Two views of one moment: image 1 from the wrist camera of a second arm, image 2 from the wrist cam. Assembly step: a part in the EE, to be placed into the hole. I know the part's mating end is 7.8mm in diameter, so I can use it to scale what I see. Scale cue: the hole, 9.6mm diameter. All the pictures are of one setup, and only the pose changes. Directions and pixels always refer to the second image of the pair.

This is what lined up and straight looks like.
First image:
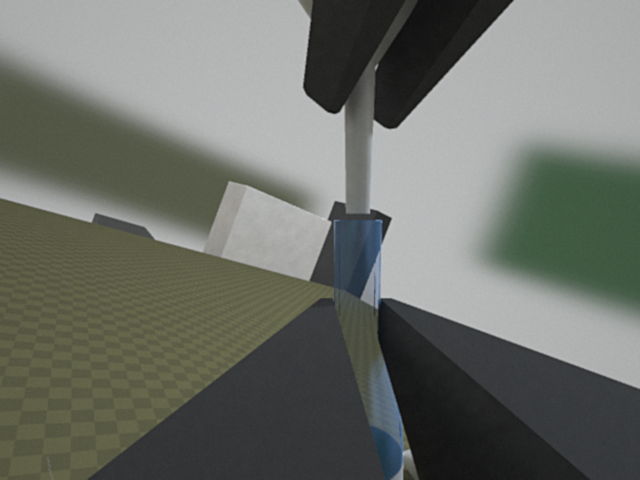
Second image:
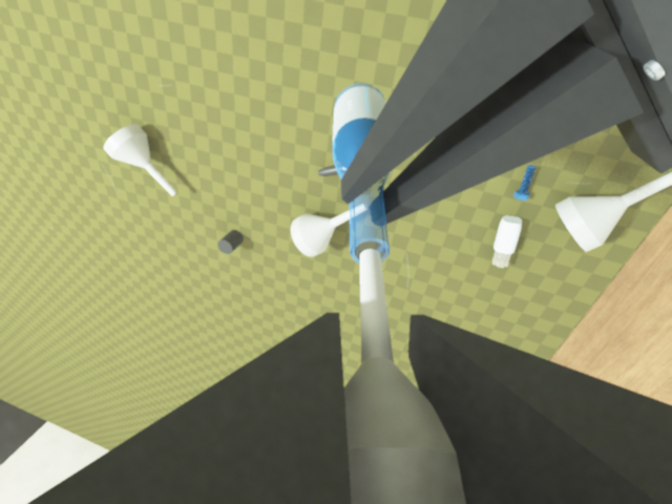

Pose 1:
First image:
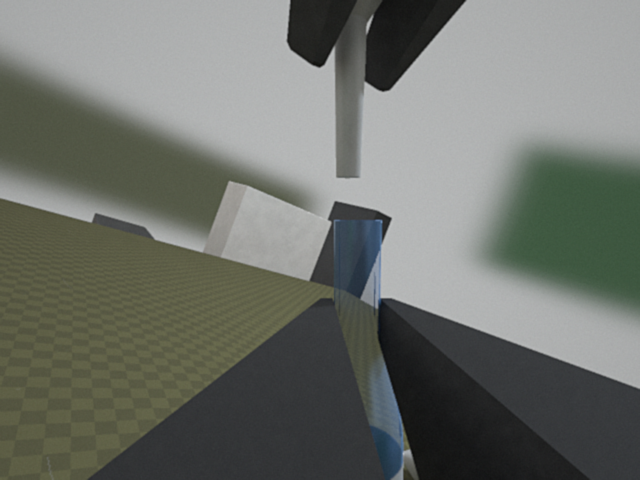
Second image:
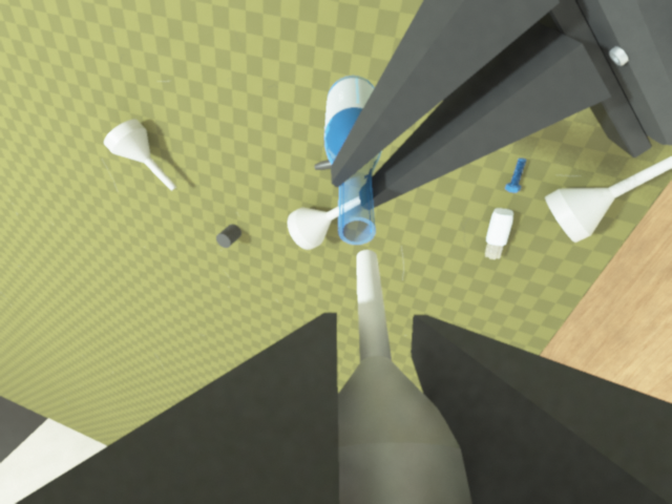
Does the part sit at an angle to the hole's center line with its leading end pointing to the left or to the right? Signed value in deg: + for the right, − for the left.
-1

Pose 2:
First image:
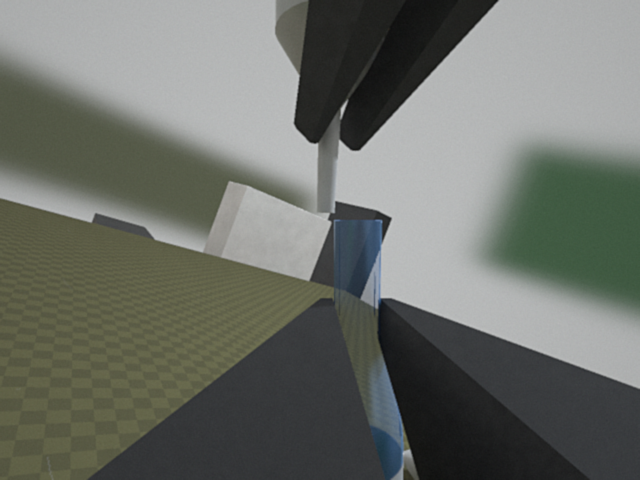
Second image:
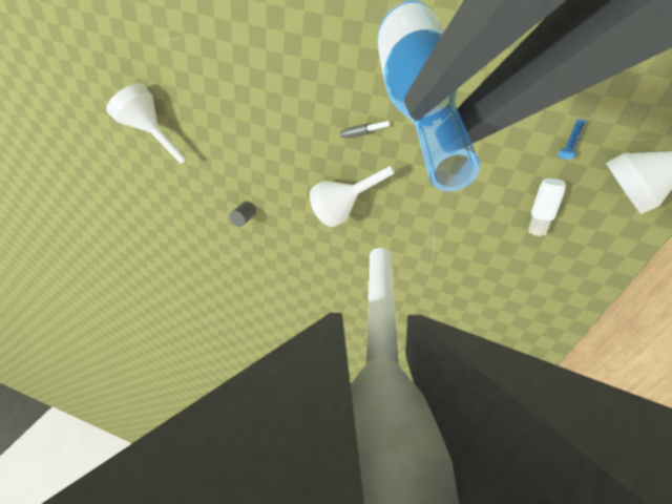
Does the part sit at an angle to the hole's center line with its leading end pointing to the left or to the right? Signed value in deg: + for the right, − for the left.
+3

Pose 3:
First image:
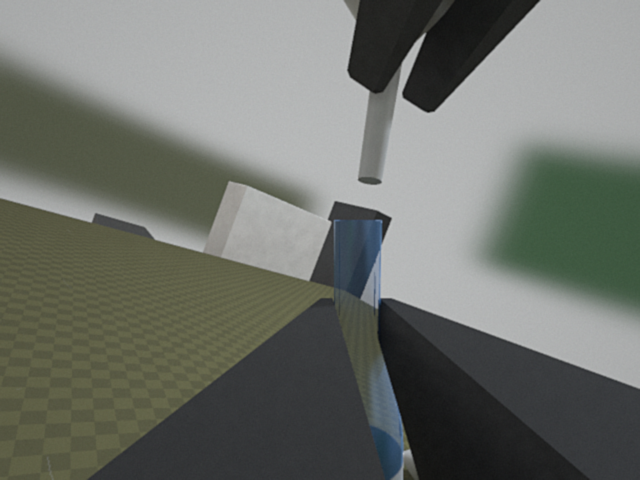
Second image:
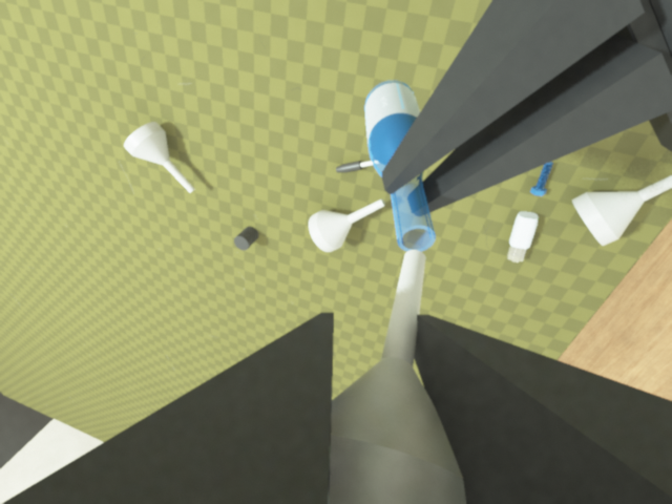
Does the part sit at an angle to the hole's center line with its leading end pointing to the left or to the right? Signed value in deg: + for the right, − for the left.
+14
